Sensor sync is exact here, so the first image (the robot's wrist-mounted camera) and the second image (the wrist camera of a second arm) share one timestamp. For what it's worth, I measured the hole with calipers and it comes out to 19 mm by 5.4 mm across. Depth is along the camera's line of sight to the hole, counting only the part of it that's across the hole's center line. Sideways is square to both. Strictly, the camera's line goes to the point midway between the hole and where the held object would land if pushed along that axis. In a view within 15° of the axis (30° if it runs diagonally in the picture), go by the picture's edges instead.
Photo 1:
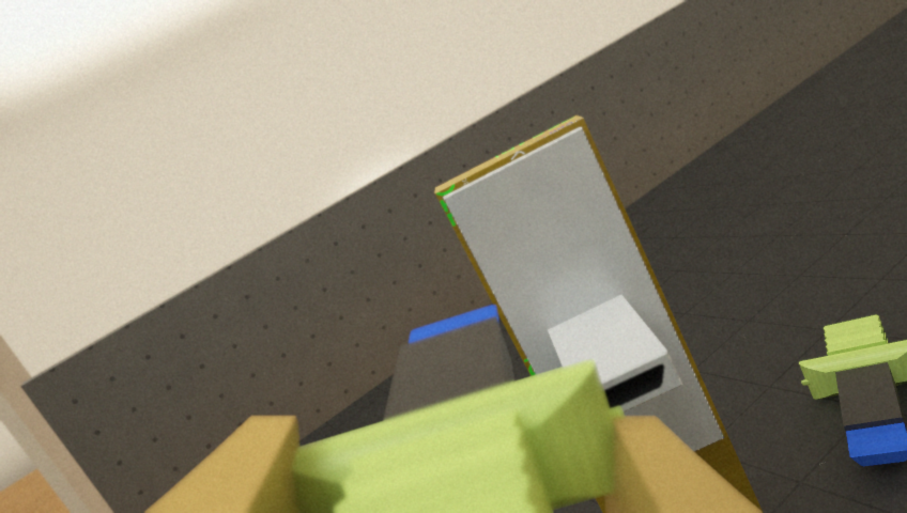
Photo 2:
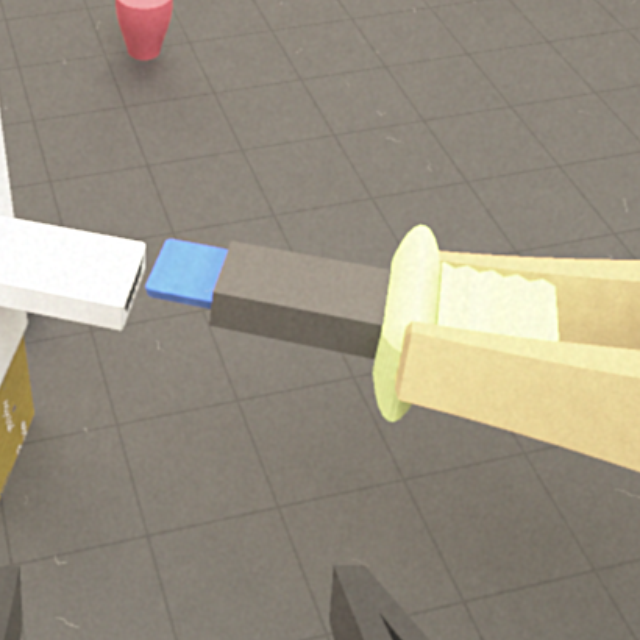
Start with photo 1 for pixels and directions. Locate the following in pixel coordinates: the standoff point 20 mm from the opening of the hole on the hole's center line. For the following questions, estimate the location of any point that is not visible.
(655, 434)
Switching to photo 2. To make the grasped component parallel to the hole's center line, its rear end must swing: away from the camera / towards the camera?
away
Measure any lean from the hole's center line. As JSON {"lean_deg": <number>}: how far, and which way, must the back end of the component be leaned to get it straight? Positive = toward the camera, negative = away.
{"lean_deg": -2}
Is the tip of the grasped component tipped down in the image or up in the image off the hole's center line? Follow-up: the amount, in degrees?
0°
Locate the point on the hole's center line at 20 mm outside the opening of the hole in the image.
(209, 301)
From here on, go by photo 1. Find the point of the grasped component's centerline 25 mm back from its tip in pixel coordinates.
(455, 378)
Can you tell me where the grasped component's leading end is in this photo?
(456, 326)
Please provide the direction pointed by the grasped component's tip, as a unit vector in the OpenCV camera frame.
[0.01, -0.25, 0.97]
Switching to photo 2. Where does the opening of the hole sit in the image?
(134, 286)
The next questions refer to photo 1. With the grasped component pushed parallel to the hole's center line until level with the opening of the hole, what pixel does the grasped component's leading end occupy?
(455, 307)
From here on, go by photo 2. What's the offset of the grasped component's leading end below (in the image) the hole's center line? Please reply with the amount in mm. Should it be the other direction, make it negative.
-4.8
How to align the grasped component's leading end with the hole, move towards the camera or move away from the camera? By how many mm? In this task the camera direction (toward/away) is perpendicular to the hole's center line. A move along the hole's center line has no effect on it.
44.0 mm away
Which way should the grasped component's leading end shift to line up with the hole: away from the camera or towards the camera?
away
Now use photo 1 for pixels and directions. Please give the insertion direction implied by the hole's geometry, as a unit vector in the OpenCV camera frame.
[-0.02, -0.26, 0.97]
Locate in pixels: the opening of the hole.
(628, 390)
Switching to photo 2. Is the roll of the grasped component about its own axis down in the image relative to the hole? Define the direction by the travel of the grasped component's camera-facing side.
no
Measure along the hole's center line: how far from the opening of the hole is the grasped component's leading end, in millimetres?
12.1 mm
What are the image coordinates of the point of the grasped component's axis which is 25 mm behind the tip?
(271, 292)
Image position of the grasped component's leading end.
(156, 270)
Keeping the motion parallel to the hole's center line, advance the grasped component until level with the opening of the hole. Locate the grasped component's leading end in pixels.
(102, 259)
